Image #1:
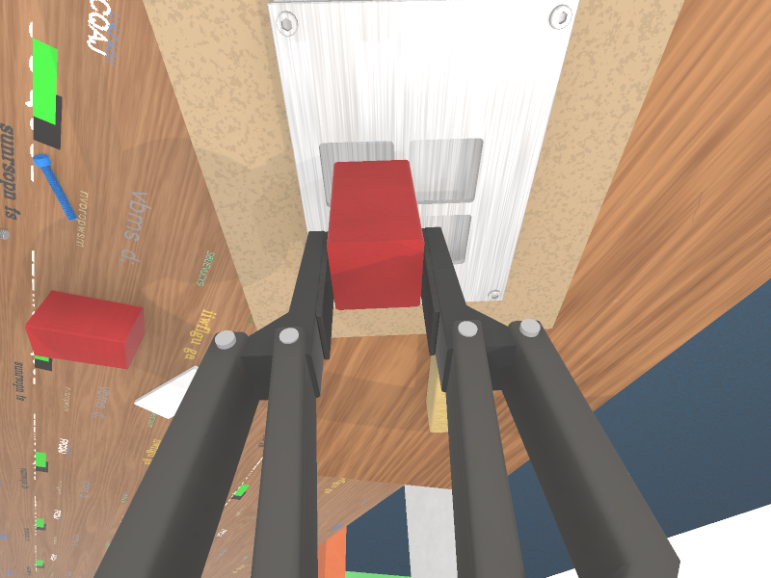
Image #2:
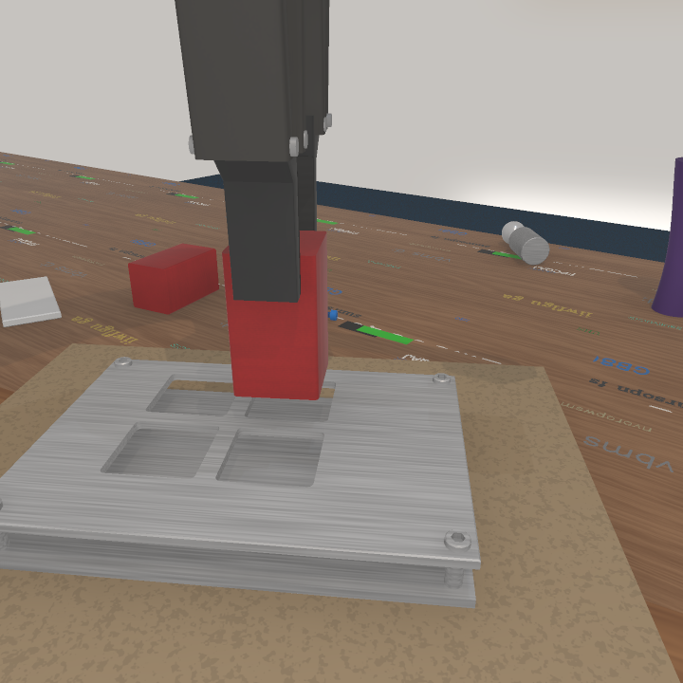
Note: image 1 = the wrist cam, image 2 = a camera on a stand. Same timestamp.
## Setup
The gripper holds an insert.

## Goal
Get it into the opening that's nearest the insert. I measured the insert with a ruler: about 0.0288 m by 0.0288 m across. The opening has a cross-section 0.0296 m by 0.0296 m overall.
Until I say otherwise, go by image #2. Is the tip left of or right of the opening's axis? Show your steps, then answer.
Tip at (283,377), opening at (292,398)
Gap along the axis ≈ 11.6 mm
Pushed straight in, it lands at (284,406)
Its miss has a component of 8.2 px left
Scale that way ≈ 2.76 px/mm
Offset = 8.2 / 2.76 = 3.0 mm
Answer: left
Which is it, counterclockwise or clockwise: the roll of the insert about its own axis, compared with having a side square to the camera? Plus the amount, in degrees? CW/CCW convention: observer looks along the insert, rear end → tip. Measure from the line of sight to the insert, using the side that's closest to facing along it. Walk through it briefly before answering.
Across its tip, its midline runs from (243,376) to (323,379)
Square to the camera, that would run from (242,380) to (324,375)
So it's rolled about 12° clockwise
Answer: 12° clockwise
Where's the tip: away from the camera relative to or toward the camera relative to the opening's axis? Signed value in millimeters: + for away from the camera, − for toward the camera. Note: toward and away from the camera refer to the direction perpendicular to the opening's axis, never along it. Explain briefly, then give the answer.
Image #2: tip at (283,377), opening at (292,398)
Image #1: tip at (372,194), opening at (358,176)
Let g be the gap along the axis, d the offset away from image #2's camera, and s the offset to the right in image #2
s ≈ -3.0 mm
In image #2 it looks 7.4 mm out along the axis: 0.87 g + 0.5 d = 7.4
In image #1 it looks 5.9 mm across the axis (right is positive): -0.97 d - 0.26 s = 5.9
Solving: g = 11.5 mm, d = -5.3 mm
Answer: -5.3
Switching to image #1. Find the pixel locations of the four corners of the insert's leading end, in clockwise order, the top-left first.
(333,162), (409,159), (407,222), (340,225)
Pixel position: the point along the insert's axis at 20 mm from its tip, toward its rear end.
(374,223)
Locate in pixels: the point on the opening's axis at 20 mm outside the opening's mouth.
(358,201)
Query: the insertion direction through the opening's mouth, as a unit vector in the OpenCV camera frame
[-0.04, -0.69, 0.72]
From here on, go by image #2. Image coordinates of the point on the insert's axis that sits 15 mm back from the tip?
(281,339)
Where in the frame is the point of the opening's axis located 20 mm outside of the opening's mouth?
(290,349)
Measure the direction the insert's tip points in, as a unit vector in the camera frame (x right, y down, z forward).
[0.00, 0.91, 0.42]
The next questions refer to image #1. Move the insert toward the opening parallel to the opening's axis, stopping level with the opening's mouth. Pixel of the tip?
(372,179)
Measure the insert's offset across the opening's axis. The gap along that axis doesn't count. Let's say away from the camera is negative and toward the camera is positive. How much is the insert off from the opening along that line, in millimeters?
-1.7 mm
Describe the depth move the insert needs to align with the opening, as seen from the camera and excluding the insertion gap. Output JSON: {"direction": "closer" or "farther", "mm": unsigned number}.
{"direction": "closer", "mm": 1.7}
